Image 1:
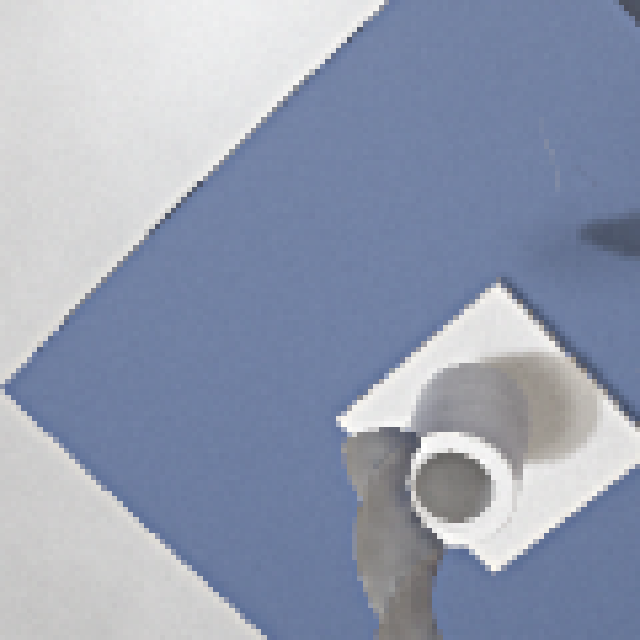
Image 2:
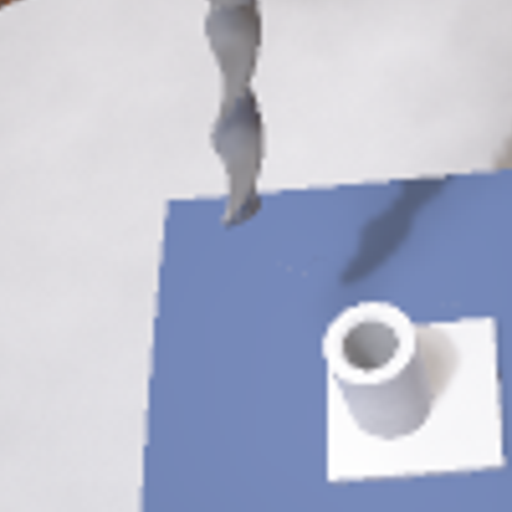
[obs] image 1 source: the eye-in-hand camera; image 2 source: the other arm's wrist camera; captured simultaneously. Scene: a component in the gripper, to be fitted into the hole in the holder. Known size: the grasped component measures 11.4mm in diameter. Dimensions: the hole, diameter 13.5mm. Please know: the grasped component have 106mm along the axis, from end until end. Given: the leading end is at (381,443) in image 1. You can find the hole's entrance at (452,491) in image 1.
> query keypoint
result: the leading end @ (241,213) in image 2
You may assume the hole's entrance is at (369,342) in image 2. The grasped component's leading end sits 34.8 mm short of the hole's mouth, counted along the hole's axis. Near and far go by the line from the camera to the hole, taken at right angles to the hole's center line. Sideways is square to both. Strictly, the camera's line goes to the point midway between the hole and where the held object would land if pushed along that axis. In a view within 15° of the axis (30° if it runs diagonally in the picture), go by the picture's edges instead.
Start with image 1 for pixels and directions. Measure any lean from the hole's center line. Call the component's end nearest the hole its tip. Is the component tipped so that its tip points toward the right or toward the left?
Its tip points toward the left.
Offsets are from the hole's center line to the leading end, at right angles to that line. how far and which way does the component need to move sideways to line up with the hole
12.5 mm right
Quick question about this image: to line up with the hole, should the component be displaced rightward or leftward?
It should be displaced rightward.
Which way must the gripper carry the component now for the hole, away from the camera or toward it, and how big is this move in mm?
Away from the camera, 23.3 mm.
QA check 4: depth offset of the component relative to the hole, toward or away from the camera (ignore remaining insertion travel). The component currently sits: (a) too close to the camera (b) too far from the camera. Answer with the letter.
a
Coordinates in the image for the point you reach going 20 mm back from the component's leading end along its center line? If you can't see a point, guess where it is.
(394,515)
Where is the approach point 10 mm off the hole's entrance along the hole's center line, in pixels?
(444,520)
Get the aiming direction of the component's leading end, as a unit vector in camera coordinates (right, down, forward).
[-0.16, -0.43, 0.89]
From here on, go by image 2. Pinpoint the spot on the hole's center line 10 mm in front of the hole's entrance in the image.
(361,319)
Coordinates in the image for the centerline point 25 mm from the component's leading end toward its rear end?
(236,125)
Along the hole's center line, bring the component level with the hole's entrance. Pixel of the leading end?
(277,298)
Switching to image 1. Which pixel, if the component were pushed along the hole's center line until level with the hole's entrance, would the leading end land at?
(419,346)
